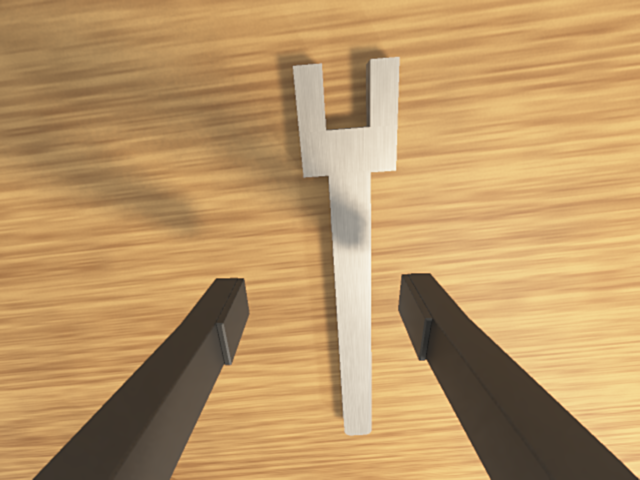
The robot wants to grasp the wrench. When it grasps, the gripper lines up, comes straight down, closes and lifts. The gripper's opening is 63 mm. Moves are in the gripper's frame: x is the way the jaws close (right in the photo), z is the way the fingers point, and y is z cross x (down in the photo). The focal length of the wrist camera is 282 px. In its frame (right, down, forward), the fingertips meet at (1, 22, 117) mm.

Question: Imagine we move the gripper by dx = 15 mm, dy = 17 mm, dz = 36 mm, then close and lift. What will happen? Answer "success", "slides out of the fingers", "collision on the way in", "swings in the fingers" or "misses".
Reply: success

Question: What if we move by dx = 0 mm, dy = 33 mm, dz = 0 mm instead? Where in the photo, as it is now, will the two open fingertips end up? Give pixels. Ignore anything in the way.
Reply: (256, 355) and (393, 352)

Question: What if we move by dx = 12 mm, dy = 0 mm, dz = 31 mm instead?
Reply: (283, 260) and (406, 257)

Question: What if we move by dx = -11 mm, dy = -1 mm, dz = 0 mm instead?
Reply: (221, 295) and (373, 291)

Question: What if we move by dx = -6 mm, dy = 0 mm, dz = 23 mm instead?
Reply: (246, 268) and (374, 265)

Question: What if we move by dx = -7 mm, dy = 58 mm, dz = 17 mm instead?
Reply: (256, 365) and (370, 363)
